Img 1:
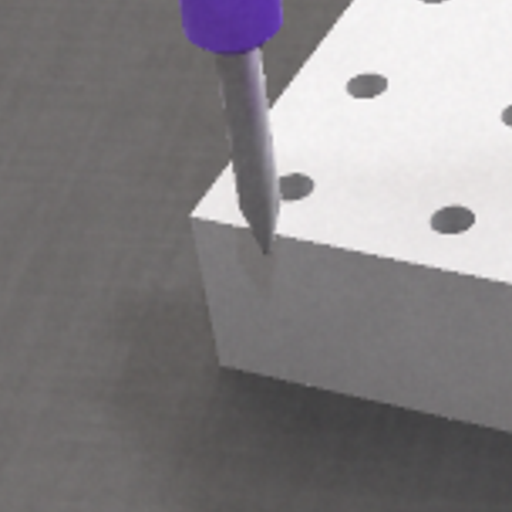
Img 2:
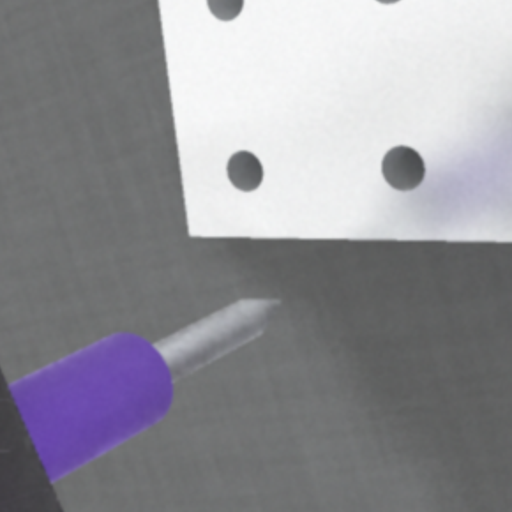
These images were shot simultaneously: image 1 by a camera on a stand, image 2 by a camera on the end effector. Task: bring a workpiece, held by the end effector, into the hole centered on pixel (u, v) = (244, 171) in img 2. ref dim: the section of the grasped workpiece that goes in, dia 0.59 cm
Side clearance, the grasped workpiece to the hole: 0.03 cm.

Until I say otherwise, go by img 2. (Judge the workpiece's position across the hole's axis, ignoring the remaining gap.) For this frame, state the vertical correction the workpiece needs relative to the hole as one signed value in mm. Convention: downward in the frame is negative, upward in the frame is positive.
+19.9 mm
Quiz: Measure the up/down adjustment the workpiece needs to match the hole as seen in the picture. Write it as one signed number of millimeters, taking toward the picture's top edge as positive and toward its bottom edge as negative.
+19.9 mm
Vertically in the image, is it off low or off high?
Low
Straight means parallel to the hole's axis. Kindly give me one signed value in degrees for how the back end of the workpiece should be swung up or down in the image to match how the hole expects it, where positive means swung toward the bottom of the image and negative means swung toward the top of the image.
+2°
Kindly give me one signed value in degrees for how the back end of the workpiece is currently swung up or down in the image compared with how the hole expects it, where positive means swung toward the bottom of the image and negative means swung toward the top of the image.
-2°
